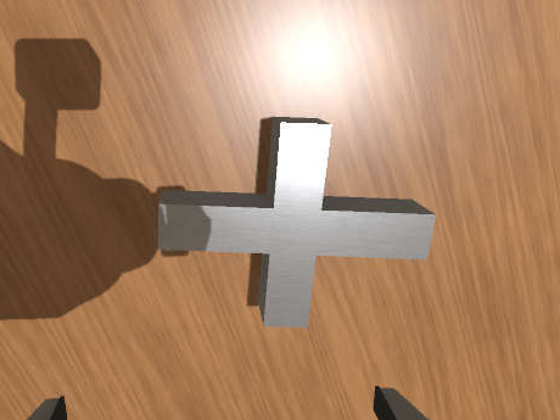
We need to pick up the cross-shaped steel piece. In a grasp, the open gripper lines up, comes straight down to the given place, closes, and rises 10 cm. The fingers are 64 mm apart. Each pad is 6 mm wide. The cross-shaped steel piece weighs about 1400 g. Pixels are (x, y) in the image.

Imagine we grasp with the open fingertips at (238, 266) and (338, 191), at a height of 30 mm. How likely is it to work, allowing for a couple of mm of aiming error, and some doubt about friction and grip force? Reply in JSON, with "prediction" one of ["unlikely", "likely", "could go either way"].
{"prediction": "likely"}
